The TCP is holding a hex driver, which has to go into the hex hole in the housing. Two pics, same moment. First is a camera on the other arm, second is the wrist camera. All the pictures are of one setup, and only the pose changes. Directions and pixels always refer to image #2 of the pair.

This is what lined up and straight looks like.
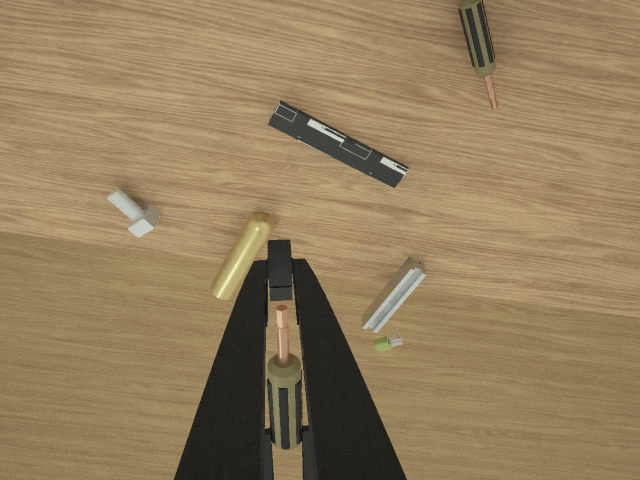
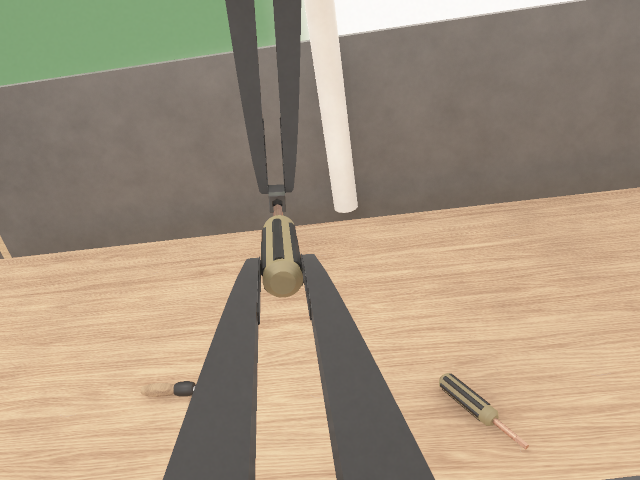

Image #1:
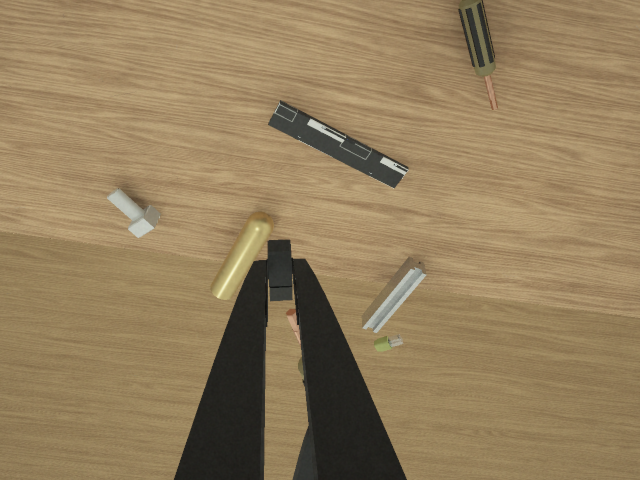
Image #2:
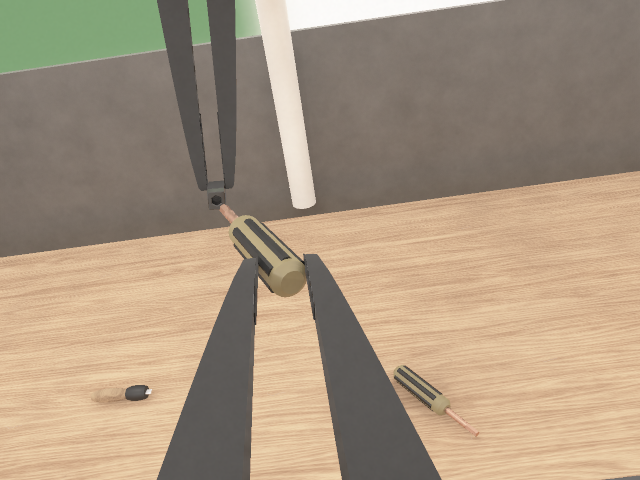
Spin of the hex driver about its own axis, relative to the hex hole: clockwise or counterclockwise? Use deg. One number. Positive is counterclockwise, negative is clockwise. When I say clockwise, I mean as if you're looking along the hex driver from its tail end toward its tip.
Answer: -8
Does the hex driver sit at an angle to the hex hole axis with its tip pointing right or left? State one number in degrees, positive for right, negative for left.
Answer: -17
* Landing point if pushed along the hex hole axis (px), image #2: (223, 201)
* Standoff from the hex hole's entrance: 11 mm

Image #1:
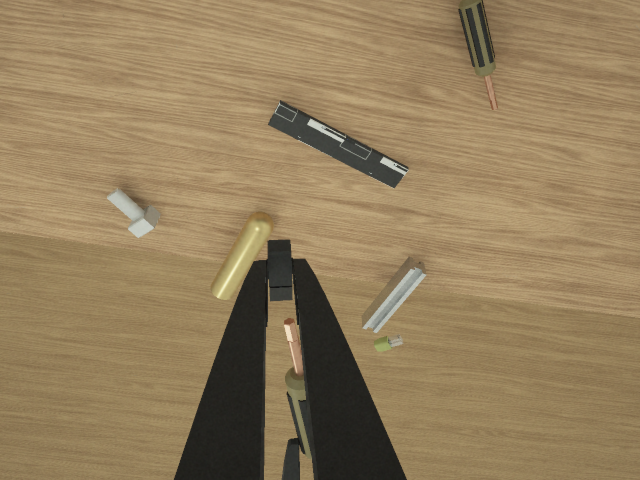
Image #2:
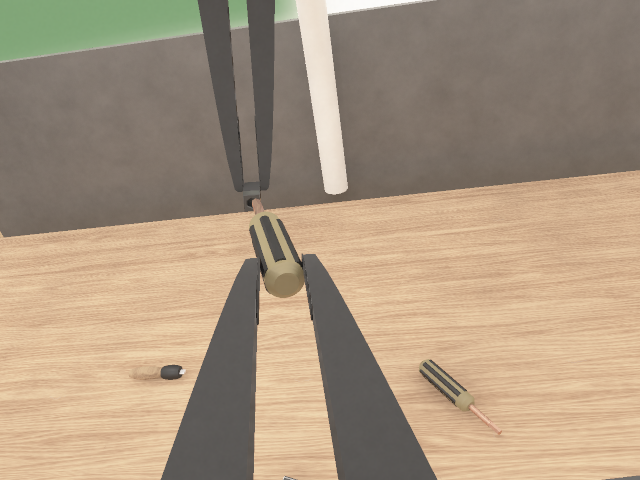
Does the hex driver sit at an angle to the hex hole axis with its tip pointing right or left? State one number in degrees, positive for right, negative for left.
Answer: -8
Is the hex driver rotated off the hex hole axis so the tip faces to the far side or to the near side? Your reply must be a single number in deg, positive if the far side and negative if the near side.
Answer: 1
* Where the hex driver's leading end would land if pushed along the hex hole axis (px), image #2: (256, 195)
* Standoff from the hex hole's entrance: 12 mm

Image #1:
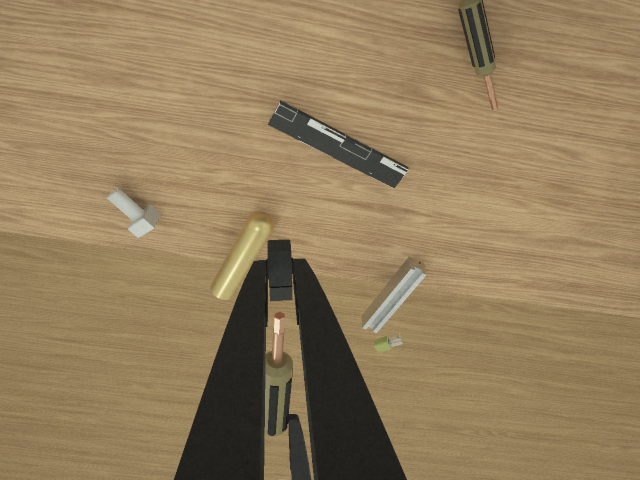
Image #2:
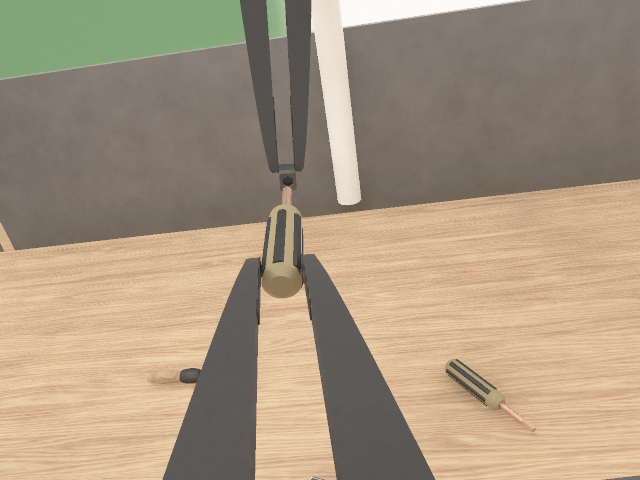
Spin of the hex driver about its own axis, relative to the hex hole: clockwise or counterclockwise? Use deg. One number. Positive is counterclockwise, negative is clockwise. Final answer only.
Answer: 0
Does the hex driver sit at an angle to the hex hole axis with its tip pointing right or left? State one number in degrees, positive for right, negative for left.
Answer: 5
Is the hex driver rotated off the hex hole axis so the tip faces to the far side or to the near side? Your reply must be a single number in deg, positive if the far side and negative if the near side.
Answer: -7
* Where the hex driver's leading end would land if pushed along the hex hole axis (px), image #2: (286, 183)
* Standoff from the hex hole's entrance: 13 mm

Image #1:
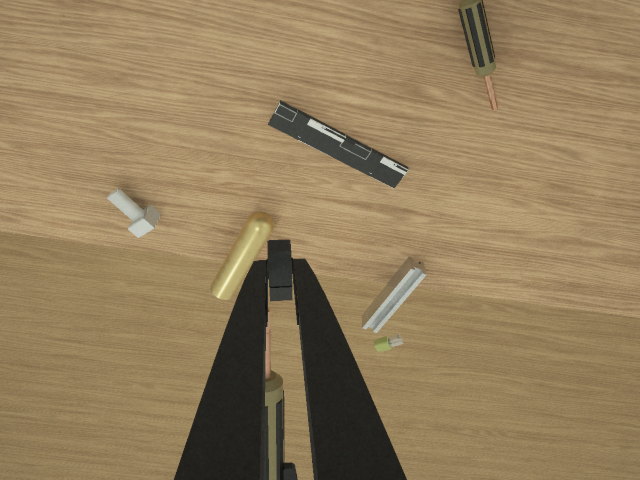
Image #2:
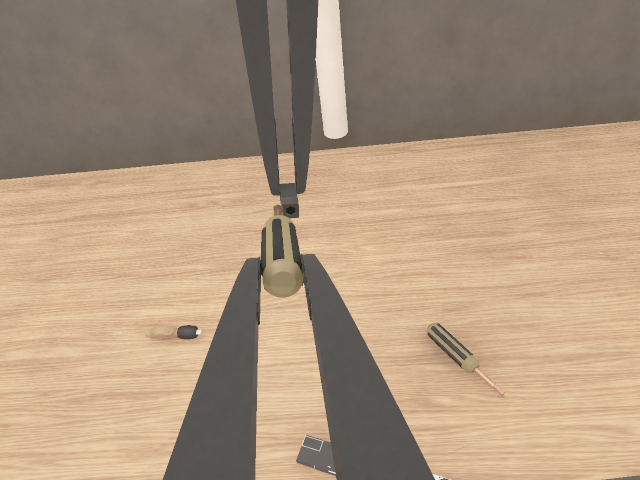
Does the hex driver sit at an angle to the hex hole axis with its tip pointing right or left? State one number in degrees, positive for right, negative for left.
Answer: 1
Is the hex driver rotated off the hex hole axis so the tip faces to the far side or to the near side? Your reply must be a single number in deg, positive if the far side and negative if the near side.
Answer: 14
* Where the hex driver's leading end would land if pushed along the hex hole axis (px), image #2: (277, 204)
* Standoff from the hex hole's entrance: 4 mm
